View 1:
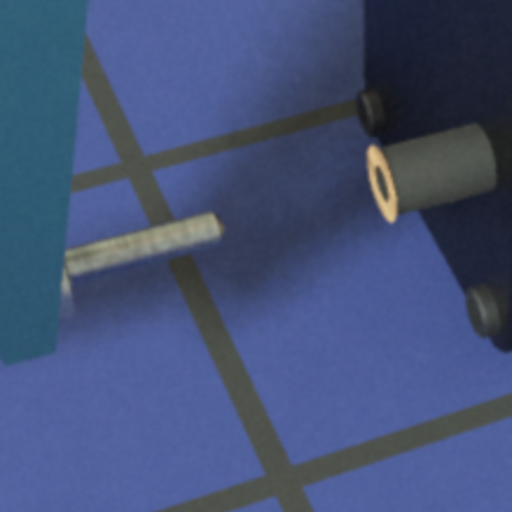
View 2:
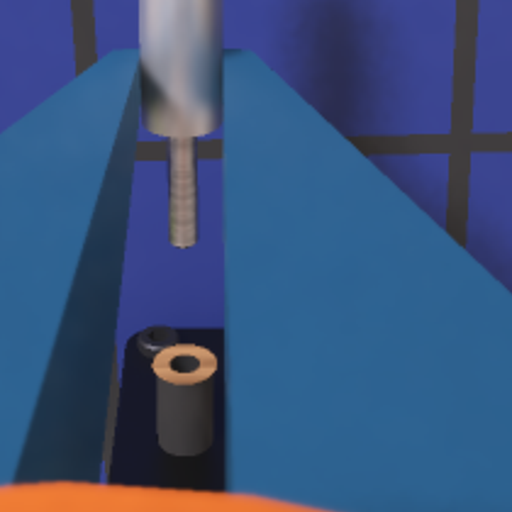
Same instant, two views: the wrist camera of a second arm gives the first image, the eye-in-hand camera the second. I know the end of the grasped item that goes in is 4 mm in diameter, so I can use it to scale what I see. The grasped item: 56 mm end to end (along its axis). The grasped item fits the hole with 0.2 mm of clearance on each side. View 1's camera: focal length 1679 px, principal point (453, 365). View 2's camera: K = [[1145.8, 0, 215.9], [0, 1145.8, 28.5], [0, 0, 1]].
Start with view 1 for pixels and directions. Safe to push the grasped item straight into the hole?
Yes. It's lined up and straight, so push it straight in.
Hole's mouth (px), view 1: (382, 183)
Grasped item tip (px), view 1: (220, 226)
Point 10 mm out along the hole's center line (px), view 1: (299, 205)
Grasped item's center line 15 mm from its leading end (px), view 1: (88, 261)
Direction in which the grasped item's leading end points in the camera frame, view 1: [0.92, -0.28, 0.27]
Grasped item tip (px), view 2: (183, 243)
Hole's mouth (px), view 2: (184, 364)
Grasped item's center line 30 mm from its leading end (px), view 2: (181, 32)
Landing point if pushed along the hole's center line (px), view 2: (184, 364)
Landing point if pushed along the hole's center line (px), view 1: (382, 183)
